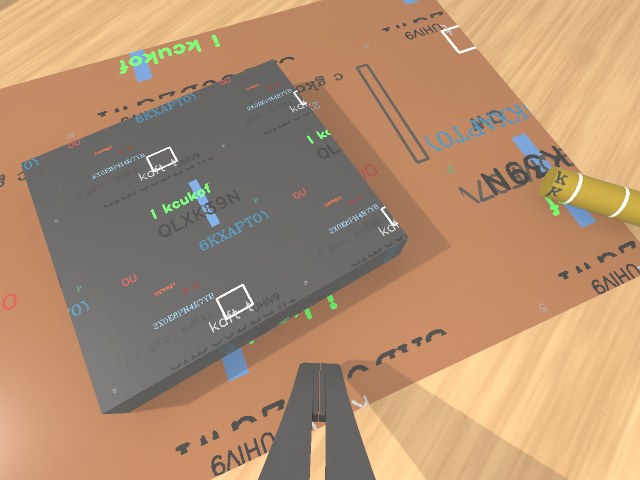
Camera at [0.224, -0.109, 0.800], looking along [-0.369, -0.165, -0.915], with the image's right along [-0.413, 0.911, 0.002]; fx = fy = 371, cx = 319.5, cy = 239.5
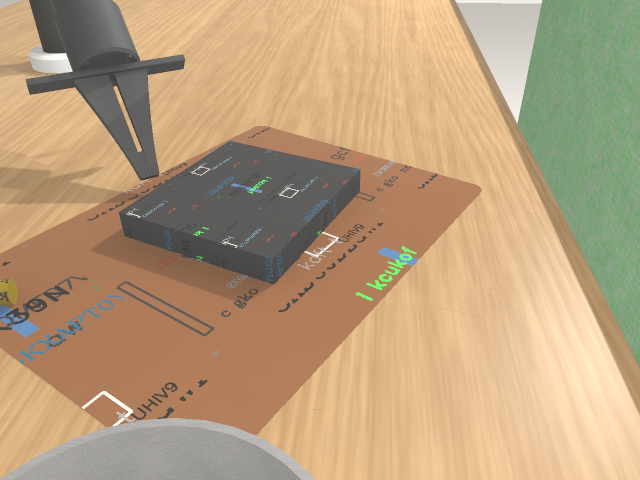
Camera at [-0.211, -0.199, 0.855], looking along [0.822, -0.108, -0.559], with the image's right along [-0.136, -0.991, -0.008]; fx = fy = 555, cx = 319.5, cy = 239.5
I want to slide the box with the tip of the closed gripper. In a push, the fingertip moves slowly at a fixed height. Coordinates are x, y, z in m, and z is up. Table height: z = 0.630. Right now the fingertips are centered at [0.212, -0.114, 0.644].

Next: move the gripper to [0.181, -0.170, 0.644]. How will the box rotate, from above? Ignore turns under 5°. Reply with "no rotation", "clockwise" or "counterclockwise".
no rotation

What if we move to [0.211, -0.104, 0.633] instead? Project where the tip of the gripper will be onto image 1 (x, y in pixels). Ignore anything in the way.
[343, 378]
